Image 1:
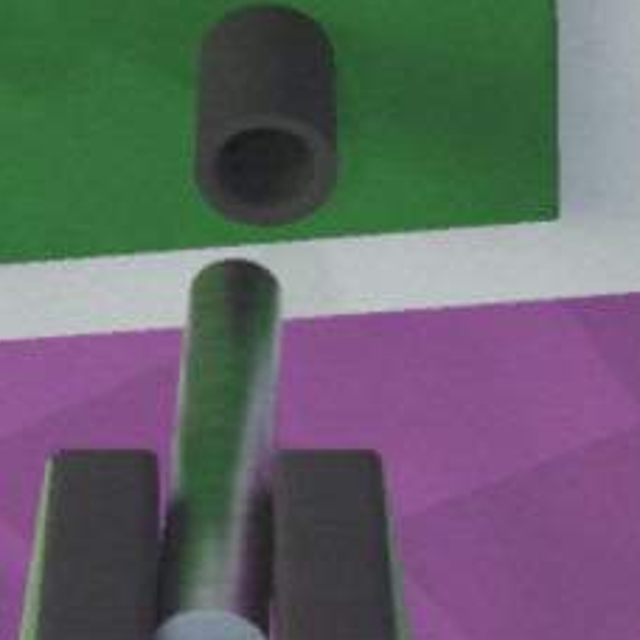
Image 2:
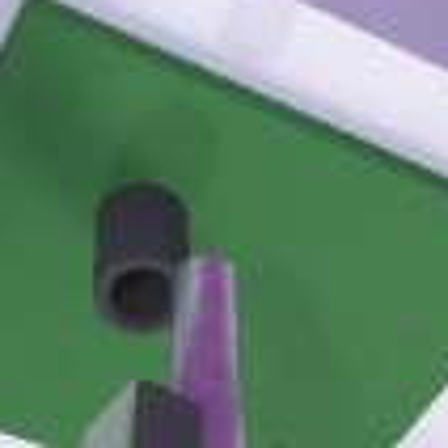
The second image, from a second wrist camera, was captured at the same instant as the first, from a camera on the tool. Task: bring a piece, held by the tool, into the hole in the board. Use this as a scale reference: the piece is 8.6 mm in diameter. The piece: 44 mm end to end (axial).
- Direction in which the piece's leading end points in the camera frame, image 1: [0.05, -0.60, 0.80]
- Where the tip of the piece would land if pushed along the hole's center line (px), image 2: (203, 254)

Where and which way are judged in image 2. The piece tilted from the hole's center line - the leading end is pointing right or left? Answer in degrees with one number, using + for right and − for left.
3

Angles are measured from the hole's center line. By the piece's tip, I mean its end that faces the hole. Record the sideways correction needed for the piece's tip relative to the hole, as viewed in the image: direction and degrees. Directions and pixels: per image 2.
Left, 3°

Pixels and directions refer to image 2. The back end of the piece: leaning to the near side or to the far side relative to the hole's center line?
Far side

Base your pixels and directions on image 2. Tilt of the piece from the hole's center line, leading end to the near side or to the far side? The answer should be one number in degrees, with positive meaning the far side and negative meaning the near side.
-6
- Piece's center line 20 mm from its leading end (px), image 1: (225, 440)
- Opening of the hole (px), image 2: (142, 297)
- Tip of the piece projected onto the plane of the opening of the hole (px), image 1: (237, 256)
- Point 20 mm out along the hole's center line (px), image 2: (143, 403)

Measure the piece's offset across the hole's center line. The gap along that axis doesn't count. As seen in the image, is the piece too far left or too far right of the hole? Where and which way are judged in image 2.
Too far right

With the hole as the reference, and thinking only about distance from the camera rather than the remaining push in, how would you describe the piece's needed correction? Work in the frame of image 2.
Further from the camera
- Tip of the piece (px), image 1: (235, 297)
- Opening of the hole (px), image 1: (265, 172)
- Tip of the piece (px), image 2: (204, 281)
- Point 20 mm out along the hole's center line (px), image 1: (264, 326)
